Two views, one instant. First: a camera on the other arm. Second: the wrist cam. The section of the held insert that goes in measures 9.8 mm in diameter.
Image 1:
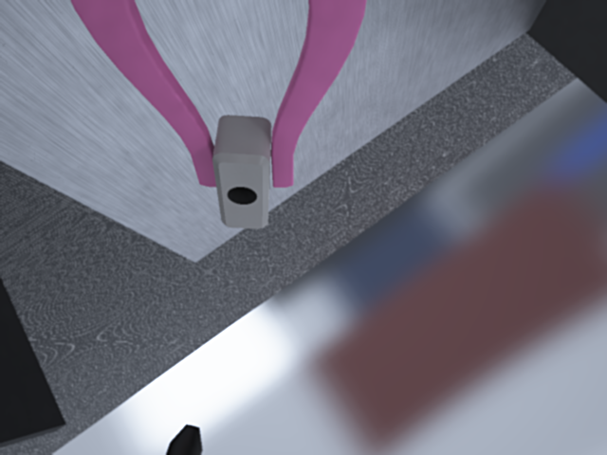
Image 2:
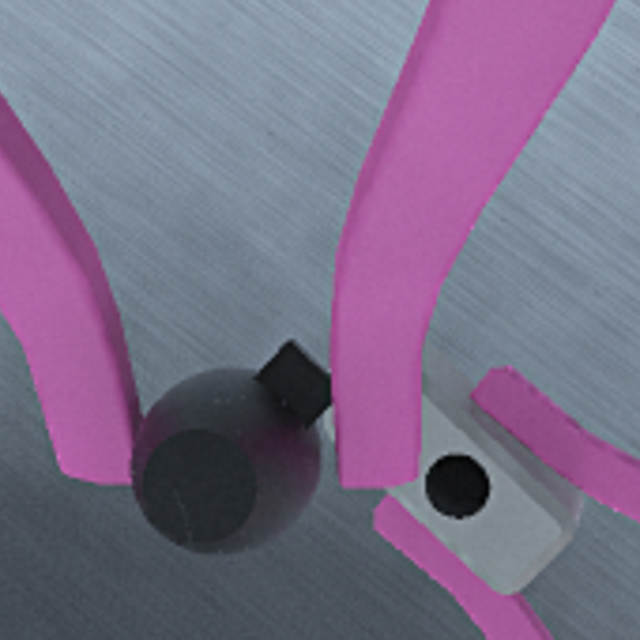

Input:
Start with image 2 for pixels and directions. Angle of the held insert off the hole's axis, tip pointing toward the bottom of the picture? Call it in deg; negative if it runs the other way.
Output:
7

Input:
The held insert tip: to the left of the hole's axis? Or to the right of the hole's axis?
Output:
left

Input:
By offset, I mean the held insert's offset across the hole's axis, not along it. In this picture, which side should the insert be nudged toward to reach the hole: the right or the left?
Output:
It should be nudged toward the right.

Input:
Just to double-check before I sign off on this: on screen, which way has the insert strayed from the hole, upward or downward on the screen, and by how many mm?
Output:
Upward, 23.6 mm

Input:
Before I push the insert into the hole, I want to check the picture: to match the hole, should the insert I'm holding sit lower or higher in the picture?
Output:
lower
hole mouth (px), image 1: (242, 195)
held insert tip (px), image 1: (192, 426)
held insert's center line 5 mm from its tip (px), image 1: (186, 444)
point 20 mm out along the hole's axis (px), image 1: (237, 246)
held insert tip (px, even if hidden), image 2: (267, 426)
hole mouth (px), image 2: (457, 486)
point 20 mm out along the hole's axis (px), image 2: (435, 520)
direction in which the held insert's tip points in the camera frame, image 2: [-0.05, -0.24, 0.97]
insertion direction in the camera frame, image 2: [0.12, -0.36, 0.93]
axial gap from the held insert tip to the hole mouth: 68.5 mm
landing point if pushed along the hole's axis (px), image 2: (389, 329)
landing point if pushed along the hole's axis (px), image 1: (217, 231)

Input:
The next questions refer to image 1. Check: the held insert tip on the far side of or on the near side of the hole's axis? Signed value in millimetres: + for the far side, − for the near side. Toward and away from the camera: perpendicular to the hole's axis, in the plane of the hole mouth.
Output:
24.5

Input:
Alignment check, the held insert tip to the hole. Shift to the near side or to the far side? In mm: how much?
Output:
near side, 24.5 mm
